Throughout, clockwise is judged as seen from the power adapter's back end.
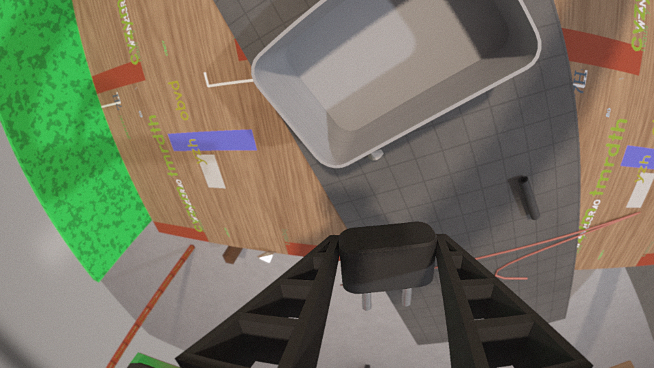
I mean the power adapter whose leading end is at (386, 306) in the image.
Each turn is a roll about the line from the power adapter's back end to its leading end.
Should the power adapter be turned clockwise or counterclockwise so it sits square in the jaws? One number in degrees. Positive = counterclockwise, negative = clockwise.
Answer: -10
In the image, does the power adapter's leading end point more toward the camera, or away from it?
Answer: Away
